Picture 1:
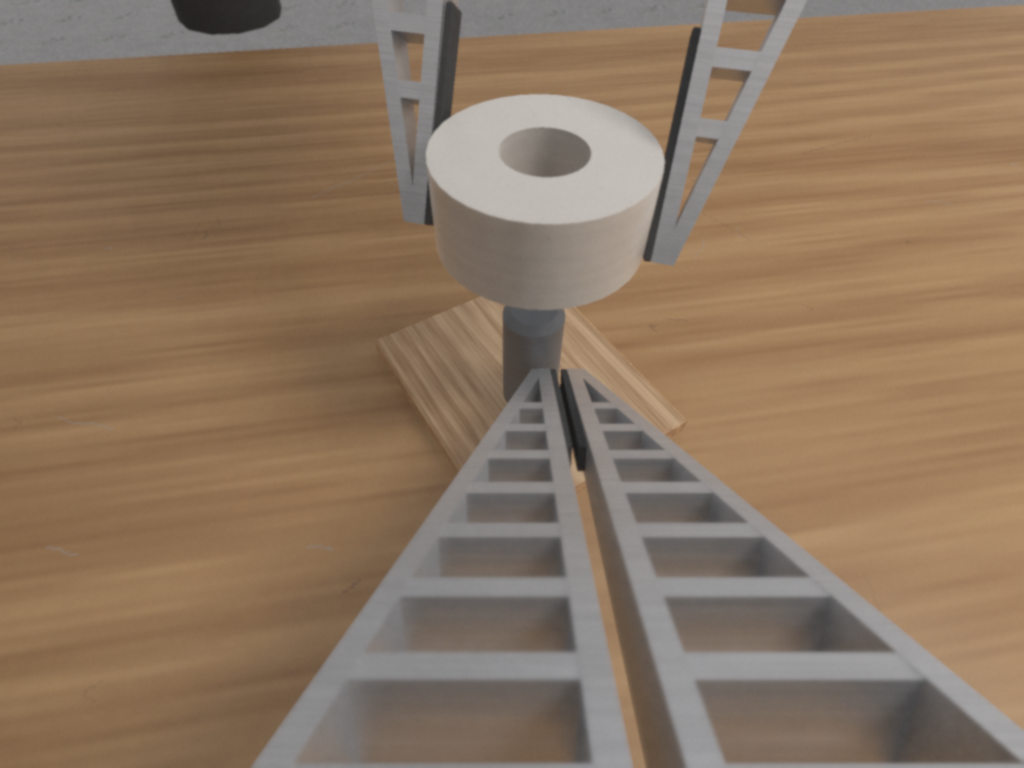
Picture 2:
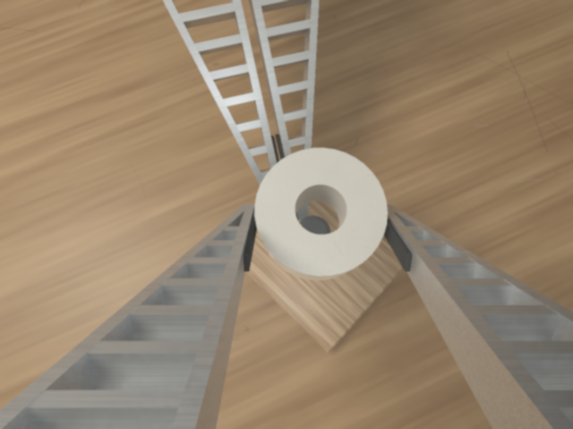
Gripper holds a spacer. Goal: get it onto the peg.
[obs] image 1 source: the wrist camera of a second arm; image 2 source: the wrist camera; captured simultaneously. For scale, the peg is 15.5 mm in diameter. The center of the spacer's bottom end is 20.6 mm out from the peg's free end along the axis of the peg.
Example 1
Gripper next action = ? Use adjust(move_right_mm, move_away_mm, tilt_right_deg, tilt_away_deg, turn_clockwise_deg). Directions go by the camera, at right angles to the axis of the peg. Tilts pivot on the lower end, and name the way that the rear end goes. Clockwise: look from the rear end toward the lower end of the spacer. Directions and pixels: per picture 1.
adjust(-0.3, -0.4, 0, 0, 0)
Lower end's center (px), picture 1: (539, 237)
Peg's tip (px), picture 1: (534, 308)
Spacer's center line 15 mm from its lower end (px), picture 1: (543, 174)
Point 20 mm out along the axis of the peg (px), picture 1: (537, 241)
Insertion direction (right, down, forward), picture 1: [-0.01, 0.62, 0.79]
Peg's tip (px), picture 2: (313, 231)
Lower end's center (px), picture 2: (316, 222)
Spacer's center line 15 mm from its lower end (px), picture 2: (319, 212)
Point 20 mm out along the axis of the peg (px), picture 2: (317, 221)
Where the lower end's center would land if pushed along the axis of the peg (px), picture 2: (313, 232)
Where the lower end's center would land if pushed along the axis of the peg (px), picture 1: (535, 307)
